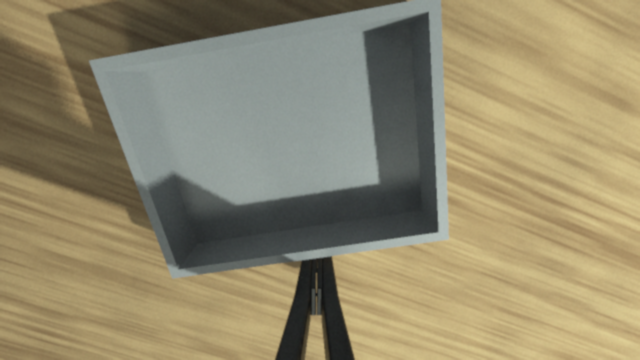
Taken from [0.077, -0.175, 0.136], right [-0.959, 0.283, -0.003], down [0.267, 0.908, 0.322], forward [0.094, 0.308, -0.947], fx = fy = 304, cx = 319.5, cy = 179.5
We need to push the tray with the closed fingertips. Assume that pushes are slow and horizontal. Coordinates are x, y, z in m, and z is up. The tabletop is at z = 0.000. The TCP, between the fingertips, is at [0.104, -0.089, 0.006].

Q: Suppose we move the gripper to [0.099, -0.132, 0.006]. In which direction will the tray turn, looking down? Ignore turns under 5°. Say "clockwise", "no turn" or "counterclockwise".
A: no turn

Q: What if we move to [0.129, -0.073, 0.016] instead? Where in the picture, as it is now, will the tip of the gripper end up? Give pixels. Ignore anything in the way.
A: [279, 318]

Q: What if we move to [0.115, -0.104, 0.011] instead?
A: [286, 253]
